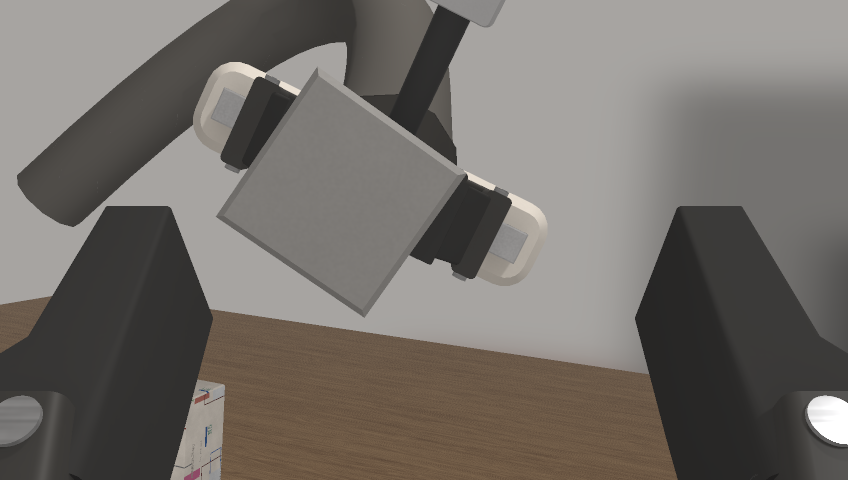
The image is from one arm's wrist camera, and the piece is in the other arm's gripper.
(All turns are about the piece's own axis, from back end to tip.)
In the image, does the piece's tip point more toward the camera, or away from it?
toward

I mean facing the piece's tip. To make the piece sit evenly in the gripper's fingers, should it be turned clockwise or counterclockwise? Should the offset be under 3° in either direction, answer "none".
counterclockwise

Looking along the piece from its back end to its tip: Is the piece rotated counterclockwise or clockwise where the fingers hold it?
counterclockwise

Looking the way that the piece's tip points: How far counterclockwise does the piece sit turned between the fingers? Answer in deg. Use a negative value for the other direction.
9

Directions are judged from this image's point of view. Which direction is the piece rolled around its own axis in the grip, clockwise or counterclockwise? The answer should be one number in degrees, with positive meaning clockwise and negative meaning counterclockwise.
9
